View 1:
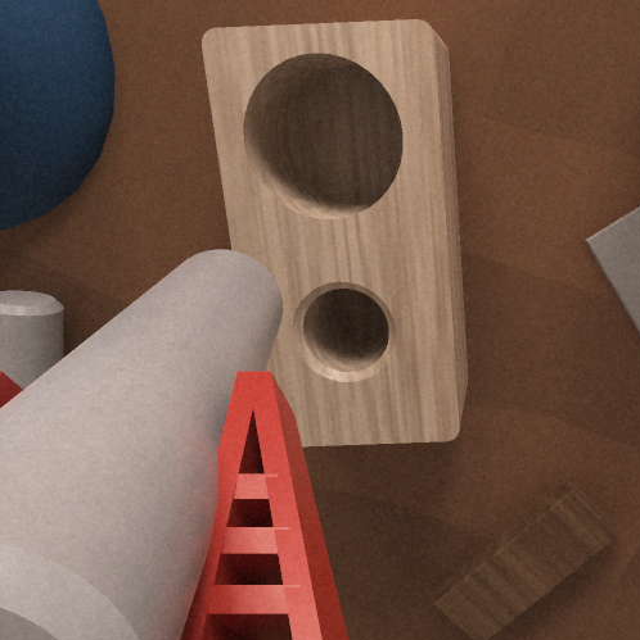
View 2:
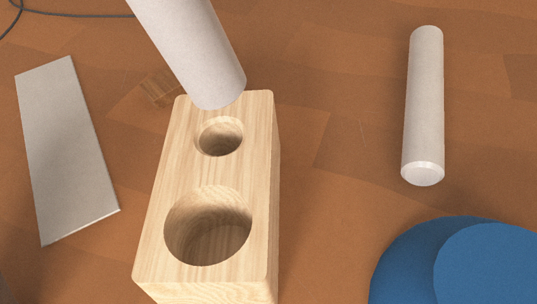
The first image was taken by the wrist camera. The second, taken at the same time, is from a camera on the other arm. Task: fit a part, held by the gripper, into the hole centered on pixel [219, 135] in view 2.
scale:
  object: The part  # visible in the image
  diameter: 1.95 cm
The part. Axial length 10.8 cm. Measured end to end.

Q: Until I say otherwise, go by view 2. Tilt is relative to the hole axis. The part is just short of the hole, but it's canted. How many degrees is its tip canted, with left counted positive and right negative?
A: -11.1°
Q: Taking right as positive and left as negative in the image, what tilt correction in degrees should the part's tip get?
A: -11.1°
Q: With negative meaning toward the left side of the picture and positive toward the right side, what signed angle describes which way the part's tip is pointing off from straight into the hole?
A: +11.1°
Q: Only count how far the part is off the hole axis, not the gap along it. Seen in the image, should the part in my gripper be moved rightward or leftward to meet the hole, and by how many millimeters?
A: Leftward, 5.3 mm
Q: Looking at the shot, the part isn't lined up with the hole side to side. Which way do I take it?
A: Left
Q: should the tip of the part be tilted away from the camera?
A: yes
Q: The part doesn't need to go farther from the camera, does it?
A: Yes, it does.
